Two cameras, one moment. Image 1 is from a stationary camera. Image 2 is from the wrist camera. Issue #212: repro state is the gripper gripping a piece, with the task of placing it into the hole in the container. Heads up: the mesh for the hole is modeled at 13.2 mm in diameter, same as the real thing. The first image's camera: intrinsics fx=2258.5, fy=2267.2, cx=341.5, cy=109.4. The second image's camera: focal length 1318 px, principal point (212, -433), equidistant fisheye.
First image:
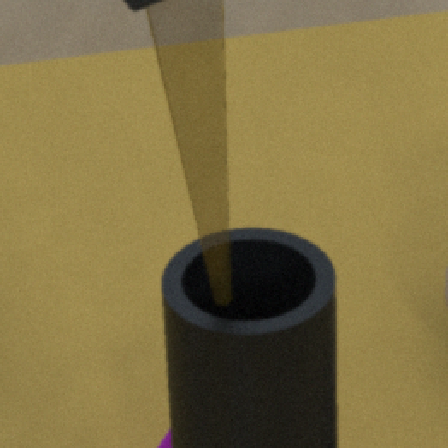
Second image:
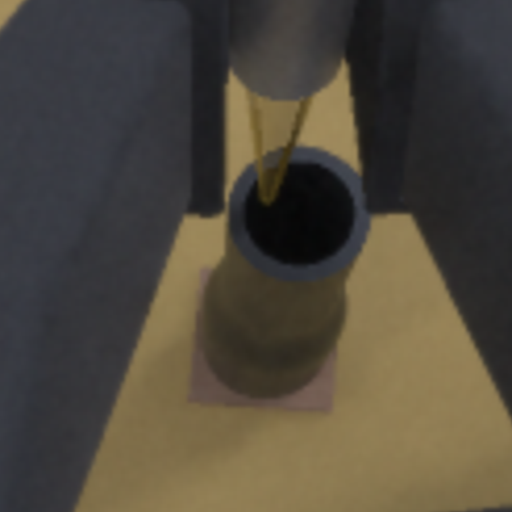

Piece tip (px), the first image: (222, 299)
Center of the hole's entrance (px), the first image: (248, 279)
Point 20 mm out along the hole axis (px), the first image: (242, 107)
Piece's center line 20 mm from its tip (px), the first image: (200, 126)
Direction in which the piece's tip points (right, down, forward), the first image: [0.07, 0.84, 0.54]
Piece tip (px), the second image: (267, 196)
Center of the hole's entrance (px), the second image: (299, 212)
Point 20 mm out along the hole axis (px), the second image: (311, 164)
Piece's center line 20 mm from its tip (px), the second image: (274, 134)
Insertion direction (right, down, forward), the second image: [-0.01, 0.68, 0.74]
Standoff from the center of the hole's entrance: 0.2 mm
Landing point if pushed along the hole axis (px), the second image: (267, 197)
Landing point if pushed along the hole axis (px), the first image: (223, 301)
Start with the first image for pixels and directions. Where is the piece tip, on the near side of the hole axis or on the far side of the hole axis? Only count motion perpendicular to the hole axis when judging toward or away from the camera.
Near side
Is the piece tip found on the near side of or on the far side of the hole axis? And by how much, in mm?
Near side, 3.3 mm
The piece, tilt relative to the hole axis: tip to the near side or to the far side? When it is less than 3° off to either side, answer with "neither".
neither
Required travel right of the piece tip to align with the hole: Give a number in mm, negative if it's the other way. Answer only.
2.6
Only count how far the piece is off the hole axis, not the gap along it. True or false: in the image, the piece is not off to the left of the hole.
False
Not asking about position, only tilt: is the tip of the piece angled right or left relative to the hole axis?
Right
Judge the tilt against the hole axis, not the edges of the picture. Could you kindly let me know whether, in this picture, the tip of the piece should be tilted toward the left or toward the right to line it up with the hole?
The tip should be tilted toward the left.
